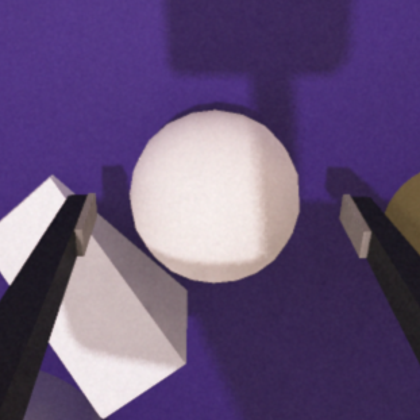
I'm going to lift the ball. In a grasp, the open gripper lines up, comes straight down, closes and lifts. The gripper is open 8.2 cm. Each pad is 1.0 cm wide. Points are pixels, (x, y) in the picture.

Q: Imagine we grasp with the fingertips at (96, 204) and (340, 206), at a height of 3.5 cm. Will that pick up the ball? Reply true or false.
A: true
